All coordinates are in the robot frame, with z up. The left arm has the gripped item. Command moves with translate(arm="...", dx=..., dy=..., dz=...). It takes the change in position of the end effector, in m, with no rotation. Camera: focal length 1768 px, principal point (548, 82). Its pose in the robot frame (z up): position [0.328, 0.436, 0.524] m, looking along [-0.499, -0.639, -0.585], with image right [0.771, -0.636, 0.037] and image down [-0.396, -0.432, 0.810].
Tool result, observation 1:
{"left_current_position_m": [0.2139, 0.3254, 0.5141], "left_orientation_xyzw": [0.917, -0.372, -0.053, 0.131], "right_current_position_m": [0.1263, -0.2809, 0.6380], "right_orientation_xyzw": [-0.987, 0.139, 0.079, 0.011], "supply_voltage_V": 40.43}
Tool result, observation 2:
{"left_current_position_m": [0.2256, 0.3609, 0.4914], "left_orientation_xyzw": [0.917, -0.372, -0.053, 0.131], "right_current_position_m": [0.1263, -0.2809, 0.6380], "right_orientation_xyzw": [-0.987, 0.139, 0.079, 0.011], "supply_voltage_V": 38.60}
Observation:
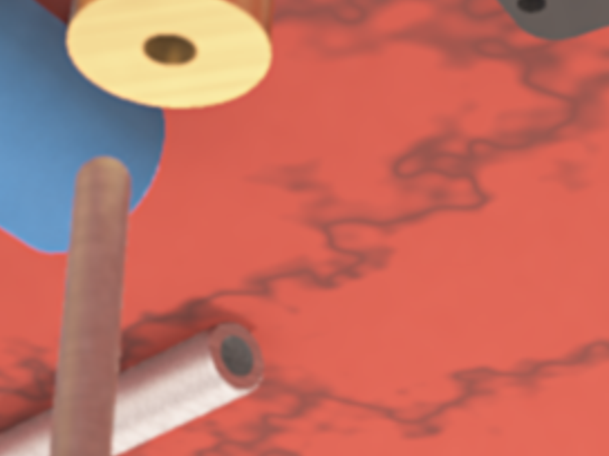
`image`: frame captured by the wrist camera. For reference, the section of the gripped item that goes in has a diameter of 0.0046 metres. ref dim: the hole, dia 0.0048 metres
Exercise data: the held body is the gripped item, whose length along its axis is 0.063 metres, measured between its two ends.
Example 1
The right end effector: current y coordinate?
-0.2809 m

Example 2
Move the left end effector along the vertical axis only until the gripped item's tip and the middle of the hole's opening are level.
translate(arm="left", dx=0.0000, dy=0.0000, dz=-0.0095)
